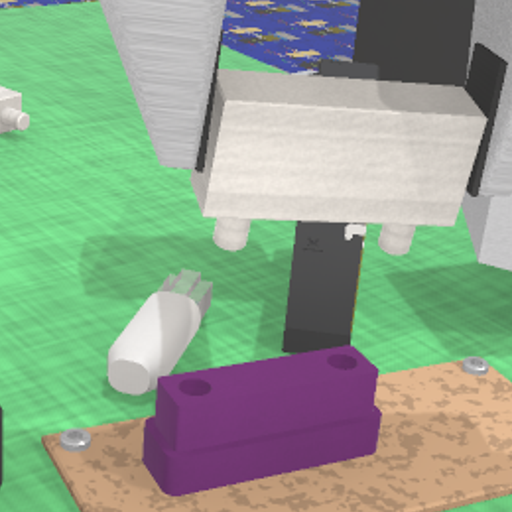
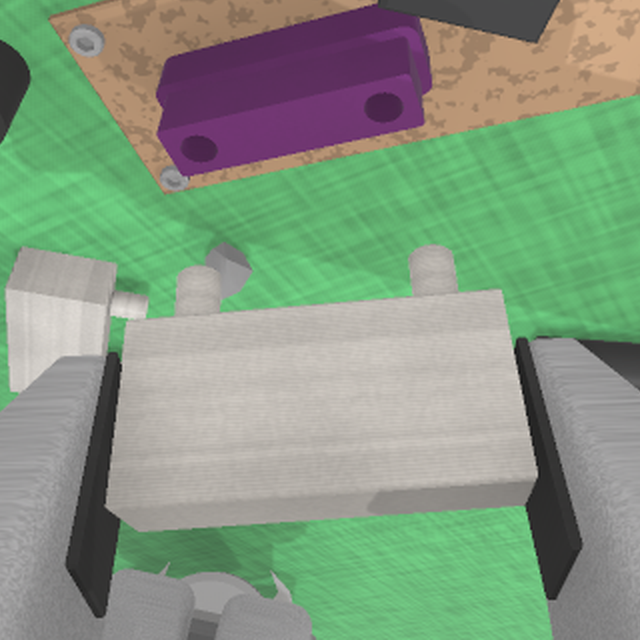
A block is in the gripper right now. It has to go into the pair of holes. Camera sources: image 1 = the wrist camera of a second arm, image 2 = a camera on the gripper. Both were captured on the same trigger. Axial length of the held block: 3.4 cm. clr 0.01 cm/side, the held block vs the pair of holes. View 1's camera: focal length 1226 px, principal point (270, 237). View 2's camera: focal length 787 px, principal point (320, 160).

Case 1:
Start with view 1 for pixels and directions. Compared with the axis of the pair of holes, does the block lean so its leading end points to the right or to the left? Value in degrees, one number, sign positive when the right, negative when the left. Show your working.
Leading end at (312, 245)
30 mm back along its center line: (346, 110)
If it were straight, that would be at (330, 99)
The difference has a component of 17.3 px to the right
At about 5.42 px/mm, that's 17.3 / 5.42 = 3.2 mm
Its back end leans asin(3.2 / 30) = 6° that way, so its leading end points to the left
=> -6
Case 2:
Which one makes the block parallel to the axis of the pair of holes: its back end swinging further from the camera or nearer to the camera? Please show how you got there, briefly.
If it were straight, the block would be seen about 66° from end-on
It's seen about 58° from end-on
Its back end leans 66 - 58 = 8° nearer to the camera, so its leading end points further from the camera
=> Further
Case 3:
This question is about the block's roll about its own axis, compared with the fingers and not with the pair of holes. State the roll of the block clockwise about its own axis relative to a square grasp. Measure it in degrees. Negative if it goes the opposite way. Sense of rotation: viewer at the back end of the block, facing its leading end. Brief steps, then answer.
Across its leading end, its midline runs from (213, 242) to (407, 248)
Square in the fingers, that would run from (211, 237) to (409, 253)
So it's rolled about 5° anticlockwise
=> -5
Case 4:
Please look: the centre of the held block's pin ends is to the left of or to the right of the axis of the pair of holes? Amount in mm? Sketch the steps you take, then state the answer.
Leading end at (312, 245), pair of holes at (270, 374)
Gap along the axis ≈ 29.2 mm
Pushed straight in, it lands at (297, 374)
Its miss has a component of 26.4 px to the right
Scale that way ≈ 4.88 px/mm
Offset = 26.4 / 4.88 = 5.4 mm
=> 5.4 mm right
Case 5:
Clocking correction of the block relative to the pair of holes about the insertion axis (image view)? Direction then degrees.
CCW 12 deg
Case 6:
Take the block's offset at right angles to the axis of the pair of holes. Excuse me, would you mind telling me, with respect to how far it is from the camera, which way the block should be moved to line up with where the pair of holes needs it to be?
Nearer the camera
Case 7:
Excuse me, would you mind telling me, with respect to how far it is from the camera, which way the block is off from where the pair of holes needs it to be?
Too far from the camera
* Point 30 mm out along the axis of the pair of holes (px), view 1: (285, 240)
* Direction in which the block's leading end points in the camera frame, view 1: [-0.19, 0.83, 0.53]
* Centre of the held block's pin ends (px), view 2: (313, 263)
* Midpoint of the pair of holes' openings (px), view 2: (288, 129)
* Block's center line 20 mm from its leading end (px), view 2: (319, 397)
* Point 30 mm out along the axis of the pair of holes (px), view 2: (275, 266)
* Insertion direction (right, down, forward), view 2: [0.03, -0.70, 0.72]
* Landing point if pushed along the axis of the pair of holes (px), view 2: (320, 130)
